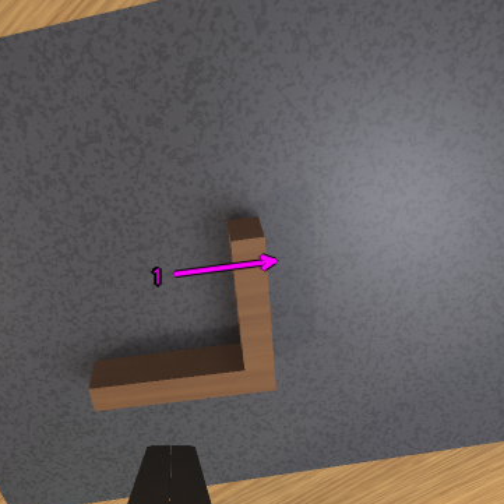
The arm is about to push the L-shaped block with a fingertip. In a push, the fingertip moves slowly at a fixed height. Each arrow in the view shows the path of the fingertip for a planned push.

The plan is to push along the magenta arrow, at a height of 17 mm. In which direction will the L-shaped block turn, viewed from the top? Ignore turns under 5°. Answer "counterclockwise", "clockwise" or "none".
clockwise
